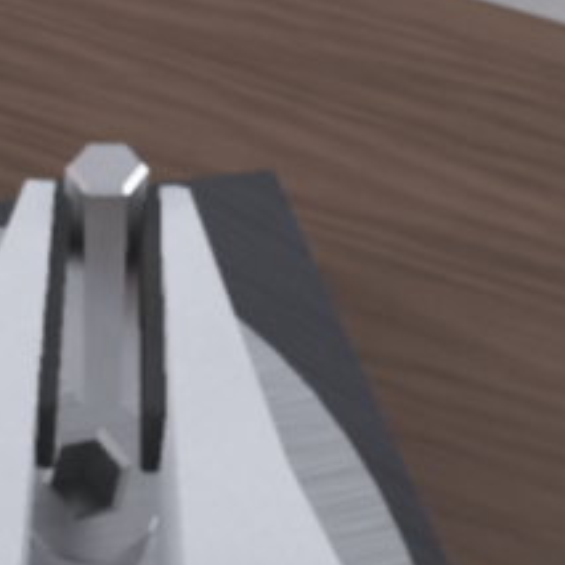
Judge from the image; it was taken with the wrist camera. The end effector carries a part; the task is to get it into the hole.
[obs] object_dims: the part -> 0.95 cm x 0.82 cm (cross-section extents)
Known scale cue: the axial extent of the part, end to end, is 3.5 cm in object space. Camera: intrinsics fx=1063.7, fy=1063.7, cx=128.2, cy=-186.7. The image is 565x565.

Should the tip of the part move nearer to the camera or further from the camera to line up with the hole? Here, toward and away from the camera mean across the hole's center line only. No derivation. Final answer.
nearer
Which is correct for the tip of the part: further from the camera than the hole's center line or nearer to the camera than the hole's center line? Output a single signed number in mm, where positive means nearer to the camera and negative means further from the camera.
-2.8
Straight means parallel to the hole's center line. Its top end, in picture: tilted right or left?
left
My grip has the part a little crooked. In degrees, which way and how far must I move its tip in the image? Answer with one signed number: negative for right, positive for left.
10.9°
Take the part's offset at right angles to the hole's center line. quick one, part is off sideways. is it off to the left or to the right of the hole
to the left
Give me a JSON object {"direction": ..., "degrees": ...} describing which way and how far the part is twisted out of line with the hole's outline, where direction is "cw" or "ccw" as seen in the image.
{"direction": "cw", "degrees": 15.9}
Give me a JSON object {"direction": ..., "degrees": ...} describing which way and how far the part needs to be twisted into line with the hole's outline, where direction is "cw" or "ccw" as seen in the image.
{"direction": "ccw", "degrees": 15.9}
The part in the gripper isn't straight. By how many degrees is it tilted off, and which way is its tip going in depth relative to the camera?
7.7°, tip toward the camera
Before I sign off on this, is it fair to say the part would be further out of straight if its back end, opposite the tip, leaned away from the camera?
Yes
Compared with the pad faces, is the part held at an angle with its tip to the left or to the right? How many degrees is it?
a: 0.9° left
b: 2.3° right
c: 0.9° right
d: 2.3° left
b
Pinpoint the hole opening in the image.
(87, 471)
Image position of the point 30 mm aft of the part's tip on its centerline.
(105, 200)
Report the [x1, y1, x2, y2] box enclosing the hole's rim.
[51, 435, 122, 510]
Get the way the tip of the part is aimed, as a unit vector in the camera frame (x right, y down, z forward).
[-0.02, 0.92, 0.39]
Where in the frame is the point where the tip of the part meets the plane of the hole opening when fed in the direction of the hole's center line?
(82, 447)
